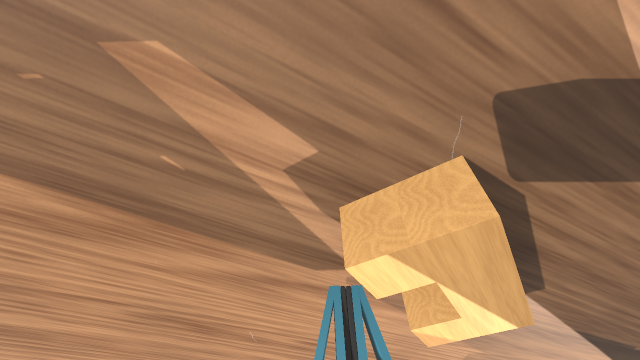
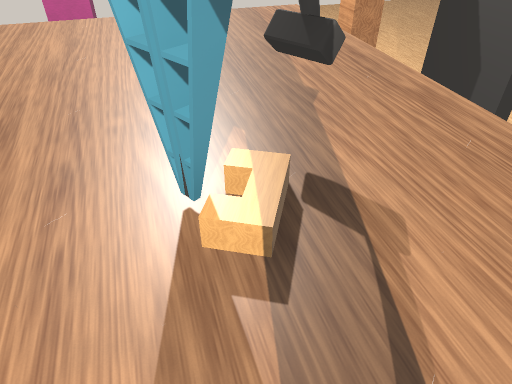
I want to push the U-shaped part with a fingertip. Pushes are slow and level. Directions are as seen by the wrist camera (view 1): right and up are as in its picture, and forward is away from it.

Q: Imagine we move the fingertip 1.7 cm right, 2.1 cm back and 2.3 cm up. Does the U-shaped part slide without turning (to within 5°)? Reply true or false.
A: false

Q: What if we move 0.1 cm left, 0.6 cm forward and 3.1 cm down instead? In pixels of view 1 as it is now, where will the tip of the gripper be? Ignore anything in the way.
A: (340, 358)

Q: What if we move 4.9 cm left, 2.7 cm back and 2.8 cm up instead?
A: (195, 229)

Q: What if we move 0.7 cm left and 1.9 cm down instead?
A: (326, 336)
